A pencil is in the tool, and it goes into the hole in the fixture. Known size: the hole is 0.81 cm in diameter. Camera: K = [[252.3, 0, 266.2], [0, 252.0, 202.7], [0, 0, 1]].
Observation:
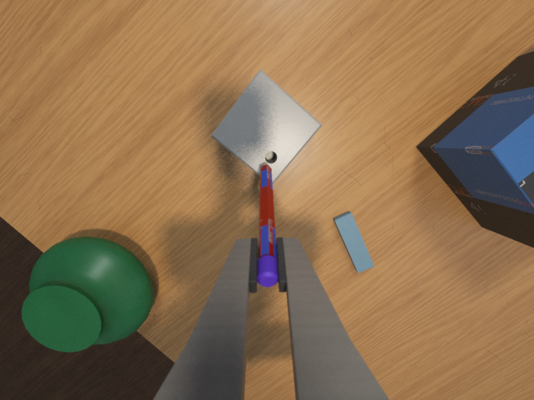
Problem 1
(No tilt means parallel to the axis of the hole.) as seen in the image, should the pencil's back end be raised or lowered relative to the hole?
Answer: it should be raised.
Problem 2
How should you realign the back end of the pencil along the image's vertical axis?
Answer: Tilt it up
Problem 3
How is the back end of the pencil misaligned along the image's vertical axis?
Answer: Tilted down
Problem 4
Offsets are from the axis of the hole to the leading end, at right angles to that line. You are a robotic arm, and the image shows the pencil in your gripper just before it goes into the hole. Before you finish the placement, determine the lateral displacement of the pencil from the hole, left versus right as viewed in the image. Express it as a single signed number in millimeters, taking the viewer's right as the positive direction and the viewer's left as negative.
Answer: -3.6 mm
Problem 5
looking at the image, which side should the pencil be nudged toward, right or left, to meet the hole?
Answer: right
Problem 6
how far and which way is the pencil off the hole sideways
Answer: 3.6 mm left
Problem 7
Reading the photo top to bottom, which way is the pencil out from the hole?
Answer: Toward the bottom
